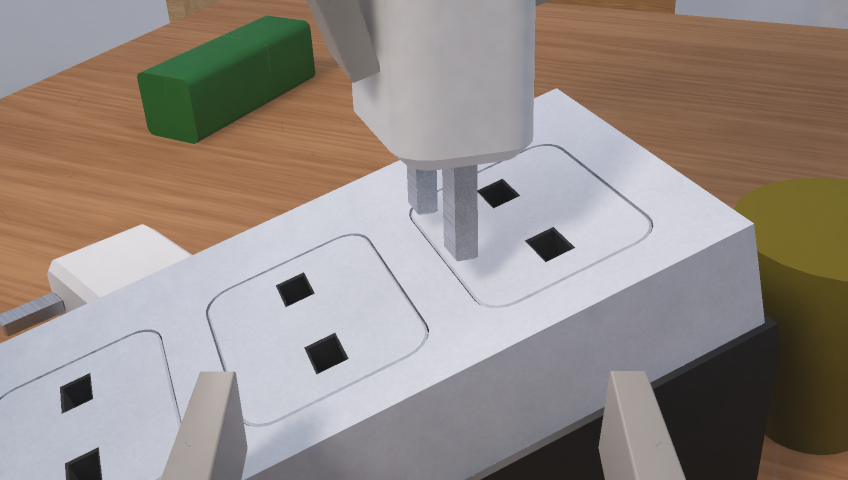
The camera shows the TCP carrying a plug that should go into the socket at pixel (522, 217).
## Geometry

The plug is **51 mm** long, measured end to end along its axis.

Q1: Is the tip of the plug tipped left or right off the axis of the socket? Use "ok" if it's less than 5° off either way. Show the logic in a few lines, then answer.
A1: Tip at (440,230)
30 mm back along its center line: (436,67)
If it were straight, that would be at (391,86)
The difference has a component of 47.8 px right
At about 6.0 px/mm, that's 47.8 / 6.0 = 8.0 mm
Its tail end leans asin(8.0 / 30) = 15° that way, so its tip points left
Answer: Left

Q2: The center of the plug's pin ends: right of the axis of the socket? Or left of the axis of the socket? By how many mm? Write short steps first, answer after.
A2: Tip at (440,230), socket at (522,217)
Gap along the axis ≈ 5.5 mm
Pushed straight in, it lands at (448,253)
Its miss has a component of 81.1 px left
Scale that way ≈ 5.37 px/mm
Offset = 81.1 / 5.37 = 15.1 mm
Answer: Left, 15.1 mm

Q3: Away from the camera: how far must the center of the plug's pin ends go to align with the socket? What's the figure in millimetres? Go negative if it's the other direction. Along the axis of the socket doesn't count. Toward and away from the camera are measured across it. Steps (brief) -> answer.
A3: Tip at (440,230), socket at (522,217)
Gap along the axis ≈ 5.5 mm
Pushed straight in, it lands at (448,253)
Its miss has a component of 13.0 px towards the camera
Scale that way ≈ 3.05 px/mm
Offset = 13.0 / 3.05 = 4.3 mm
Answer: 4.3

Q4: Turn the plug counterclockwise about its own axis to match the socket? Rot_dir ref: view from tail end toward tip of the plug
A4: Yes

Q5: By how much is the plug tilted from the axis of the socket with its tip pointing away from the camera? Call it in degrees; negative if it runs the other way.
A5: -10

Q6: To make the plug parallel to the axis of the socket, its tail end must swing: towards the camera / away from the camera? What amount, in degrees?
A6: Towards, 10°

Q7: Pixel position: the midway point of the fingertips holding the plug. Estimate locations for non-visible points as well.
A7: (443,24)
